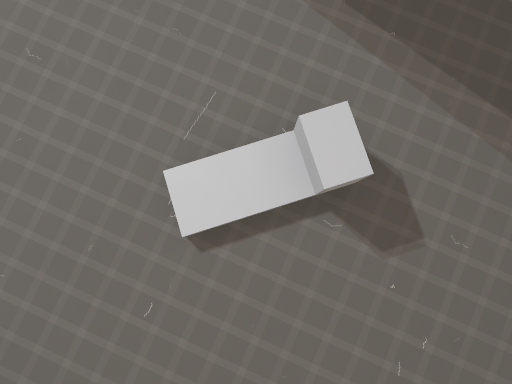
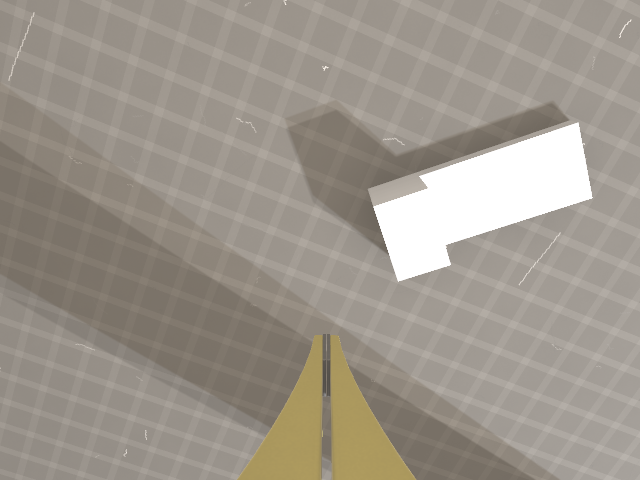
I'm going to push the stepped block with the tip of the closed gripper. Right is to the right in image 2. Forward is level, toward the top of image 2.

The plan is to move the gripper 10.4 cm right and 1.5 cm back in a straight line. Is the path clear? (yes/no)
yes
